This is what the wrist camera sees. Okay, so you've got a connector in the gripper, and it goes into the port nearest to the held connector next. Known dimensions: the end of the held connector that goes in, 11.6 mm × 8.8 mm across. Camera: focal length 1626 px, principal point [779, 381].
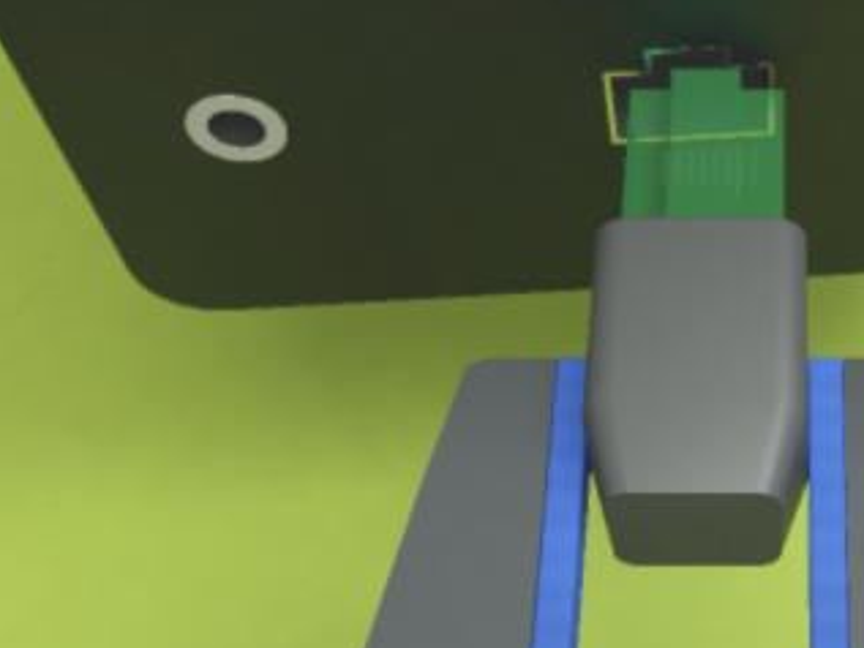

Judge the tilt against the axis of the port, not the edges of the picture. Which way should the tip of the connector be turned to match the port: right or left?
Left
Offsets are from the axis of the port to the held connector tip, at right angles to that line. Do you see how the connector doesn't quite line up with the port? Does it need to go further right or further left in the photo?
It needs to go further left.
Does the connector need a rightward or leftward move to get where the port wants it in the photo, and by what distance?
Leftward, 1 mm
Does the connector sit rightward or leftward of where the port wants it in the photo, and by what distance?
Rightward, 1 mm
